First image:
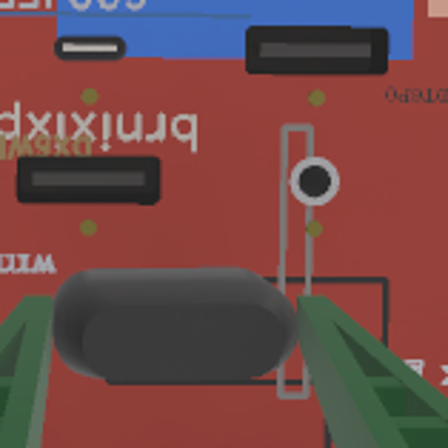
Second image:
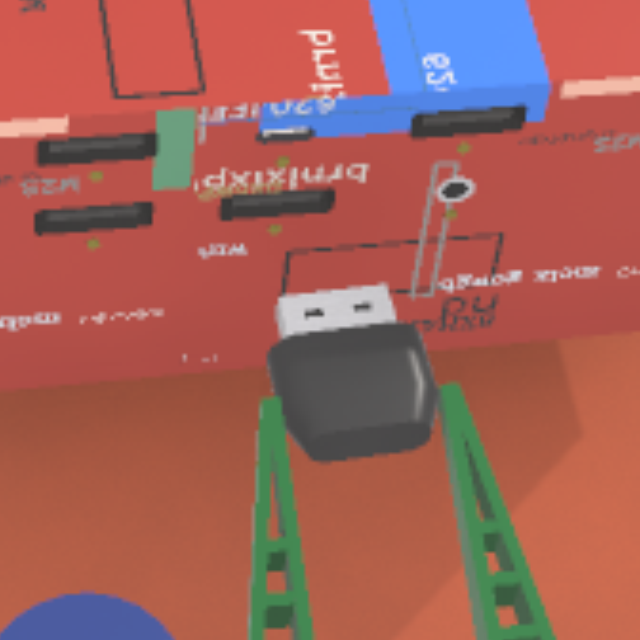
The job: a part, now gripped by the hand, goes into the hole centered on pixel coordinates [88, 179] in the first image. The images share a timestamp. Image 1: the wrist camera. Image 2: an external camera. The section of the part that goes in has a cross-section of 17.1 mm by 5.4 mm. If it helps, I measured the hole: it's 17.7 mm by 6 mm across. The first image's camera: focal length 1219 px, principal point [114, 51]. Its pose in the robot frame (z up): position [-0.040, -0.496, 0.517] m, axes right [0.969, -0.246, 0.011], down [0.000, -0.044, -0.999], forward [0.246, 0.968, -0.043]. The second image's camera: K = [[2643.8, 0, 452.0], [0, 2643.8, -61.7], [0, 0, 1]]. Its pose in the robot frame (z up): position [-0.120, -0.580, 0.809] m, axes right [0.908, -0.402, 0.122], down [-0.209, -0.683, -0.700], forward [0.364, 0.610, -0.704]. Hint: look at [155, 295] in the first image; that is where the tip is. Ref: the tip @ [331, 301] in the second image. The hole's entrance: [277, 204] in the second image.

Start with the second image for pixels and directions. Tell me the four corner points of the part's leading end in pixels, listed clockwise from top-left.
[277, 295], [387, 282], [384, 306], [275, 319]
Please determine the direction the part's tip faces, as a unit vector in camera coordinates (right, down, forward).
[-0.23, -0.65, 0.73]
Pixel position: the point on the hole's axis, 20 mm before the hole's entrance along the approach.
[298, 310]
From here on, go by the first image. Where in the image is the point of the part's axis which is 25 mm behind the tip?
[180, 337]
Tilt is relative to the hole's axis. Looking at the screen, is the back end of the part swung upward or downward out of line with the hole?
upward
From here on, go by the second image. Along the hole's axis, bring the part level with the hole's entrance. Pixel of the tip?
[320, 247]
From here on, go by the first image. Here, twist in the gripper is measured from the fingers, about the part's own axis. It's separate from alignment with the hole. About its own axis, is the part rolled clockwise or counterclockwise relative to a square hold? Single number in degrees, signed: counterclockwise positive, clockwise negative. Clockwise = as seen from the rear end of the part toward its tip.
0
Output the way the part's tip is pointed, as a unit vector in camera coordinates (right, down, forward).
[-0.06, 0.04, 1.00]
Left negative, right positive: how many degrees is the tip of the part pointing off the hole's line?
-2°
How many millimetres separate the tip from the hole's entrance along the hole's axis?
10.3 mm
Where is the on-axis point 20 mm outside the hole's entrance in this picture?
[90, 207]
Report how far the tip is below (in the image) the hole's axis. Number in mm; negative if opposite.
11.8
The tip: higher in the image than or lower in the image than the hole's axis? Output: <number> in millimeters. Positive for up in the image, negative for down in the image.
-11.8
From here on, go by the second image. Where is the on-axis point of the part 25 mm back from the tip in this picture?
[365, 428]
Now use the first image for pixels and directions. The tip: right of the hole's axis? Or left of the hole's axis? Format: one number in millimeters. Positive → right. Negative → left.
7.5
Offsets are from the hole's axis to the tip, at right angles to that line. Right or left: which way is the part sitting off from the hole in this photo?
right
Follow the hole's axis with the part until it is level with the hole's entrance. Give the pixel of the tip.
[150, 275]
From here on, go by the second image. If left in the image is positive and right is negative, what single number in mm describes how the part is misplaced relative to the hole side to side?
-5.1 mm
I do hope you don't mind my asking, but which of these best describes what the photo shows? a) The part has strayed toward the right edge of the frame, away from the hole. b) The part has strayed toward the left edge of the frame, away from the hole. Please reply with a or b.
a
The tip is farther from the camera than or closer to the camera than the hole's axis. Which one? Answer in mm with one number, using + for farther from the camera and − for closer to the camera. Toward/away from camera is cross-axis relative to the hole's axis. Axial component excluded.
13.0
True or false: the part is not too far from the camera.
False
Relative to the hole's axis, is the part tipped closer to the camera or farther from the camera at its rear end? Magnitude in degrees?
Closer, 5°
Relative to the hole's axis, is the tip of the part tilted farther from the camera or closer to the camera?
Farther
